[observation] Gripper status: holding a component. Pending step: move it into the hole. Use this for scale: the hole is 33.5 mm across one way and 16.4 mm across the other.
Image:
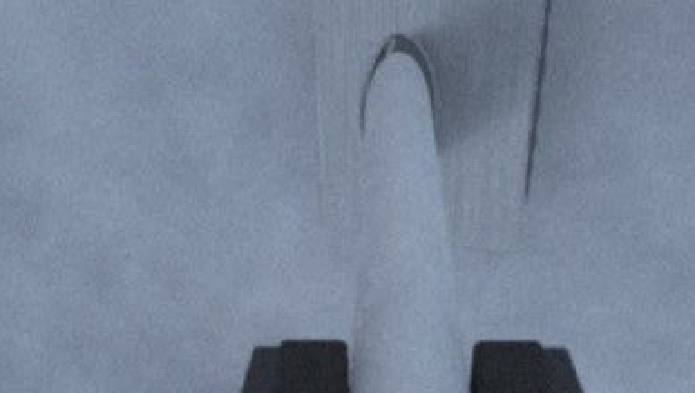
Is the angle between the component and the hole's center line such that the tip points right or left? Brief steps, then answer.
Tip at x=397, y=124
50 mm back along its center line: x=401, y=230
If it were straight, that would be at x=322, y=221
The difference has a component of 77.0 px right
At about 5.63 px/mm, that's 77.0 / 5.63 = 13.7 mm
Its tail end leans asin(13.7 / 50) = 16° that way, so its tip points left
Final answer: left

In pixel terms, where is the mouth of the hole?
x=399, y=114

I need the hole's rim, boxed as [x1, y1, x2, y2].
[364, 39, 434, 182]

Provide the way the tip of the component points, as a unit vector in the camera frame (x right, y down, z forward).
[0.01, -0.56, 0.83]

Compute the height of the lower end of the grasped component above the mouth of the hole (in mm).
7.1

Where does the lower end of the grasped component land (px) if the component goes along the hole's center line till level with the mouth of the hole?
x=405, y=114

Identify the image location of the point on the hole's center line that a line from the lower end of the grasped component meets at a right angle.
x=390, y=124

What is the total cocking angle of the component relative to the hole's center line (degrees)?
16
